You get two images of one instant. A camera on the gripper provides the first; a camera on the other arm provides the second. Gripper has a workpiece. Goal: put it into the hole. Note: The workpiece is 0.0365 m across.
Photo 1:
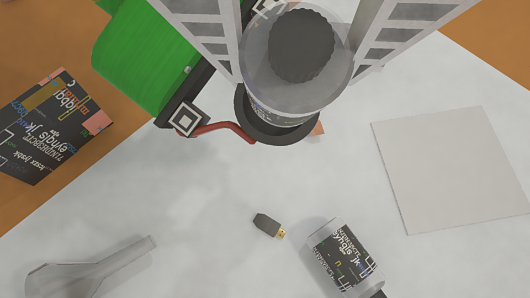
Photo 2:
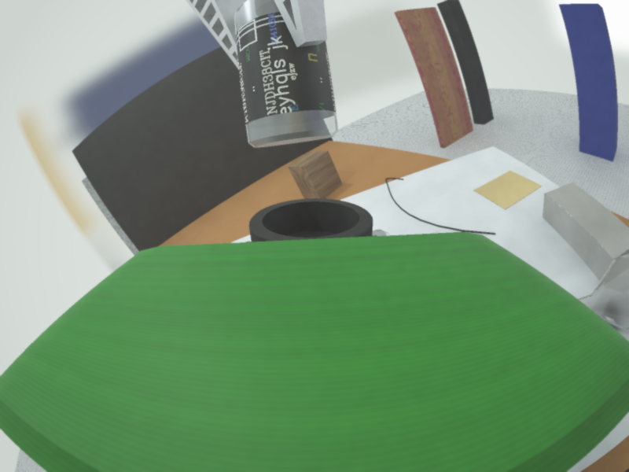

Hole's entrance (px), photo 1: x=276, y=101
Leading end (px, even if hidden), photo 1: x=285, y=90
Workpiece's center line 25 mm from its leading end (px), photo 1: x=288, y=79
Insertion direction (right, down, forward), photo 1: [0.16, 0.02, 0.99]
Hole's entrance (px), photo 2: x=310, y=216
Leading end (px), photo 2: x=294, y=141
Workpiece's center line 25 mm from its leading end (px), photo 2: x=286, y=83
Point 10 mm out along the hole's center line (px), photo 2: x=309, y=193
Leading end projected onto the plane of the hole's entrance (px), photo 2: x=297, y=211
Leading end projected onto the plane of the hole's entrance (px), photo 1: x=290, y=100
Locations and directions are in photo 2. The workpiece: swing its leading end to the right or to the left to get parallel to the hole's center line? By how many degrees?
5 deg left
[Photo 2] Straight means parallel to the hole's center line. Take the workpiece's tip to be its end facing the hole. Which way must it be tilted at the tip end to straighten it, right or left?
left
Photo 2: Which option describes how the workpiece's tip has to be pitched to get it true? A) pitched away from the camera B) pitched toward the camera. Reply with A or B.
A
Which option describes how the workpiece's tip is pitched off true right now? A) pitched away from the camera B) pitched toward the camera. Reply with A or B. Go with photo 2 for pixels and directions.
B
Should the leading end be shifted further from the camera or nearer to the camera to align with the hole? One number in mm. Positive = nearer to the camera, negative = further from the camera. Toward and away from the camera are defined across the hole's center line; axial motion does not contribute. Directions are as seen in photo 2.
6.1
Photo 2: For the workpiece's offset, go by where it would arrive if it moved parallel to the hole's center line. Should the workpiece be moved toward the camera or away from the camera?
toward the camera
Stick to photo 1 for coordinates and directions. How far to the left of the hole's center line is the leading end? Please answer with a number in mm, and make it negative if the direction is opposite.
-8.1
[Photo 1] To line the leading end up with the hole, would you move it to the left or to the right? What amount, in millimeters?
8.1 mm left
